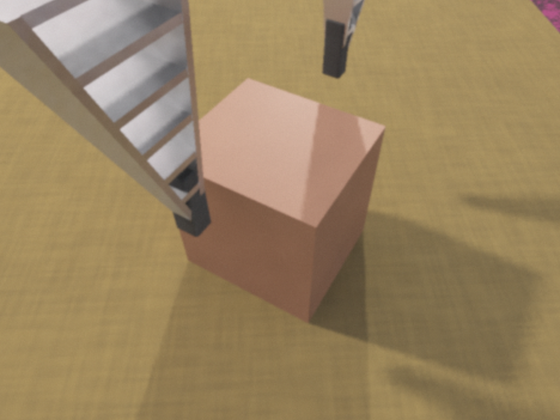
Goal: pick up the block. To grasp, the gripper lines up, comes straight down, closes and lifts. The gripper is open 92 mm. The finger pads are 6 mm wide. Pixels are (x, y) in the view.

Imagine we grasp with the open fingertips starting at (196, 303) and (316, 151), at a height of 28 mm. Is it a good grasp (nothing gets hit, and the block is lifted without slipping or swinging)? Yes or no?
Yes
